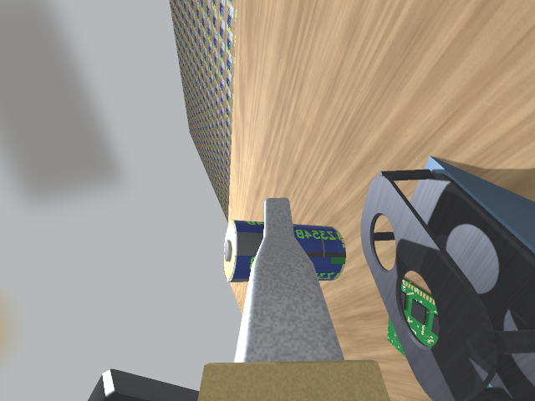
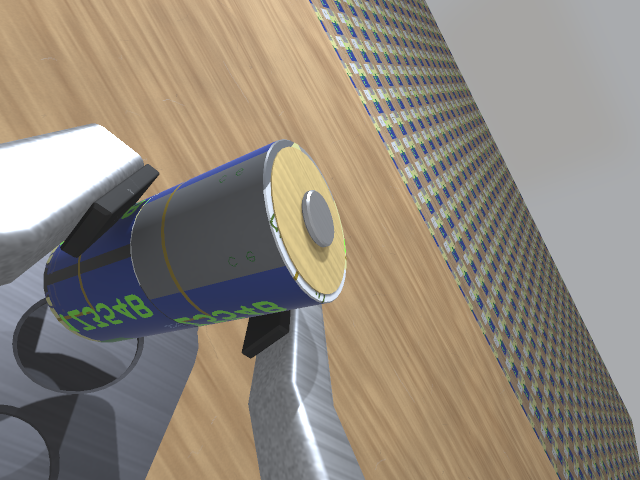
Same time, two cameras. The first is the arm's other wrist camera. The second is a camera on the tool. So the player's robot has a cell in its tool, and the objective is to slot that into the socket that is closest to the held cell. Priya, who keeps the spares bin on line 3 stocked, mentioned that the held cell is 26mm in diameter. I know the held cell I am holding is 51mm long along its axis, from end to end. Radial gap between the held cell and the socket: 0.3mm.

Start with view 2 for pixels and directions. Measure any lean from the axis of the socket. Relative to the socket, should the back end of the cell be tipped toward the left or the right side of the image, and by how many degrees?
Toward the left side, 18.5 degrees
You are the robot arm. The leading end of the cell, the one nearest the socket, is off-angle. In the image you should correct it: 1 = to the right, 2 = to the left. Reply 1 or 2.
1
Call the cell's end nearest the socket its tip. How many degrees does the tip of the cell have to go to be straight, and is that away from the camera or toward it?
11.1°, toward the camera
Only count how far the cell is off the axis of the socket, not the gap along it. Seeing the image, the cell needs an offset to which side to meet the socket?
The right
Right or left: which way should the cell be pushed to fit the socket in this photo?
It should be pushed to the right.
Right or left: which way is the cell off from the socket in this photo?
It's off to the left.
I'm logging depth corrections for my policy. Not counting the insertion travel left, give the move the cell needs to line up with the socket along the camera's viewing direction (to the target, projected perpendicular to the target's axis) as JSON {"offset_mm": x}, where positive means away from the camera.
{"offset_mm": 2}
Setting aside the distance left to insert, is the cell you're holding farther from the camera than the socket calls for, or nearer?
Nearer
